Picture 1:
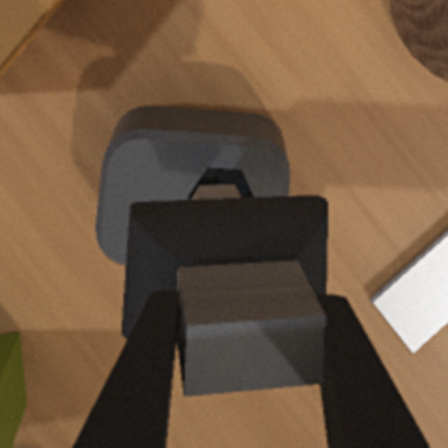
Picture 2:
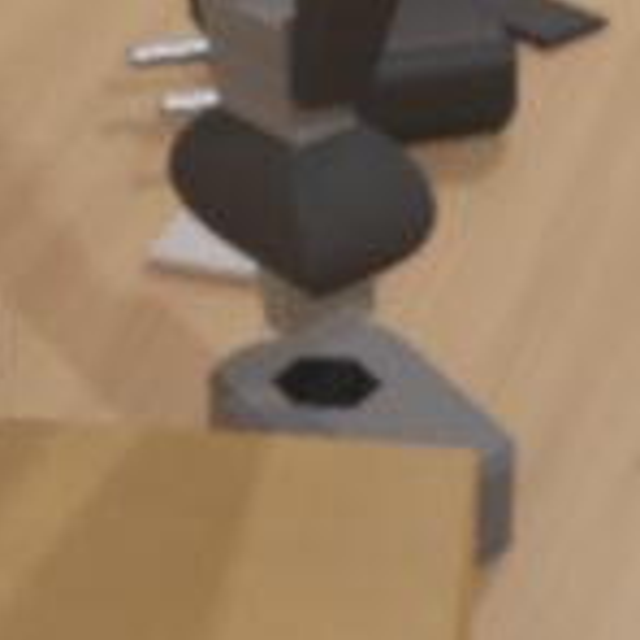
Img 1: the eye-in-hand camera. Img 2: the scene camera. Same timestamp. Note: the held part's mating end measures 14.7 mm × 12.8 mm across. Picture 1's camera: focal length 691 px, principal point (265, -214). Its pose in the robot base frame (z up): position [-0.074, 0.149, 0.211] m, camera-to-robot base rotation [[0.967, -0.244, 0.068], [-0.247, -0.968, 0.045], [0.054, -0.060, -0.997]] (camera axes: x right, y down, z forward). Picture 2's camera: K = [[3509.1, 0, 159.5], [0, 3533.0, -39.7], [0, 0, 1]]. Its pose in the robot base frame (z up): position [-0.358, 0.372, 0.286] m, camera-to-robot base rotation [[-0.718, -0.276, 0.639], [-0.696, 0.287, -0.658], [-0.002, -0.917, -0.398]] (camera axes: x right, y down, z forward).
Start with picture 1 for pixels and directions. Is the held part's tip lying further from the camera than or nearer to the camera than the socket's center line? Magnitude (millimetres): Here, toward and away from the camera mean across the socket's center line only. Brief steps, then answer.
Picture 1: tip at (214, 217), socket at (221, 199)
Picture 2: tip at (322, 319), socket at (326, 382)
Let g be the gap along the axis, d the offset away from picture 1's camera, and s the offset to the right in picture 1
s ≈ -1.4 mm
In picture 1 it looks 3.2 mm out along the axis: 0.46 g + 0.89 d + 0.01 s = 3.2
In picture 2 it looks 8.0 mm out along the axis: 0.86 g + 0.28 d + 0.42 s = 8.0
Solving: g = 10.6 mm, d = -1.9 mm
Final answer: 1.9 mm nearer
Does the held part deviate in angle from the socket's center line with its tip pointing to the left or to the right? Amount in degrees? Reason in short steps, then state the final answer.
Tip at (214, 217)
30 mm back along its center line: (239, 297)
If it were straight, that would be at (211, 322)
The difference has a component of 26.9 px to the right
At about 6.19 px/mm, that's 26.9 / 6.19 = 4.3 mm
Its tail end leans asin(4.3 / 30) = 8° that way, so its tip points to the left
Final answer: 8° left
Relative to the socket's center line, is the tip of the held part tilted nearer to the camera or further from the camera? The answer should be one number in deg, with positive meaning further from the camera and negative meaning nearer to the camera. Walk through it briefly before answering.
Tip at (214, 217)
30 mm back along its center line: (239, 297)
If it were straight, that would be at (211, 322)
The difference has a component of 22.6 px nearer to the camera
At about 6.45 px/mm, that's 22.6 / 6.45 = 3.5 mm
Its tail end leans asin(3.5 / 30) = 7° that way, so its tip points further from the camera
Final answer: 7
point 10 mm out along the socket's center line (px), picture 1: (221, 225)
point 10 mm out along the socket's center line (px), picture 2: (327, 315)
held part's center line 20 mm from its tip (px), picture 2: (296, 178)
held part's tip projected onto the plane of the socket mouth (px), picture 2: (321, 390)
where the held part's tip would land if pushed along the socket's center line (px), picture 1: (215, 191)
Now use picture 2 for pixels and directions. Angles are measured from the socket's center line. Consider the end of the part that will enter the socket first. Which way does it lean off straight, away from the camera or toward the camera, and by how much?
Toward the camera, 3°
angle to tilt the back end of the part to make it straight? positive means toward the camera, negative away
+3°
